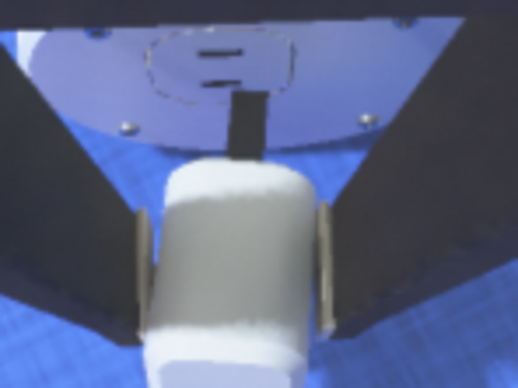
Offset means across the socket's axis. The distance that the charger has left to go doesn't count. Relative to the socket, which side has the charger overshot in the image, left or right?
Right

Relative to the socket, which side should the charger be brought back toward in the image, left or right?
Left

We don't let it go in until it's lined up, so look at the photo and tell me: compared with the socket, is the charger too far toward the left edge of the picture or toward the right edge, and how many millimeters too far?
Toward the right edge, 4.7 mm

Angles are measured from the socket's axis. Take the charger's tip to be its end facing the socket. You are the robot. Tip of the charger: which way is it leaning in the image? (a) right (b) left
a

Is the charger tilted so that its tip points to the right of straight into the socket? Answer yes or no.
yes

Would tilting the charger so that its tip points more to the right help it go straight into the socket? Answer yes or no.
no

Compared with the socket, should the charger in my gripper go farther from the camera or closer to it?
It should go closer to the camera.

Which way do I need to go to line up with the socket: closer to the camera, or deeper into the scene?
Closer to the camera.

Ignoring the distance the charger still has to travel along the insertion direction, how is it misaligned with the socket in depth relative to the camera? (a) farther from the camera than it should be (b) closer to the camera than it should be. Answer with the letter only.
a

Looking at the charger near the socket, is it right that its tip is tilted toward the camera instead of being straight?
No

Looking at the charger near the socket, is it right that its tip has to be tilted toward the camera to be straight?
Yes
